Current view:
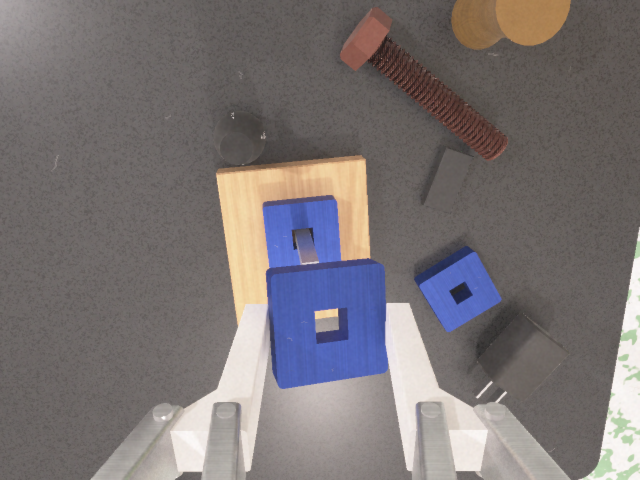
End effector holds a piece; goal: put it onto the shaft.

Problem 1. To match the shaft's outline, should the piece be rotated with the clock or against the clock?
against
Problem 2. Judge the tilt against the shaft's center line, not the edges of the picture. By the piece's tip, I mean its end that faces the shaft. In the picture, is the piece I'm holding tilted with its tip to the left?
Yes
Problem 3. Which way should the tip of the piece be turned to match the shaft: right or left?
Right
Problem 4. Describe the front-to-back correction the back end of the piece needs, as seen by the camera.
Leaning away from the camera
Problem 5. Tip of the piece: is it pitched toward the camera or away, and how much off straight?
Away, 8.2°
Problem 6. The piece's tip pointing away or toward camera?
away
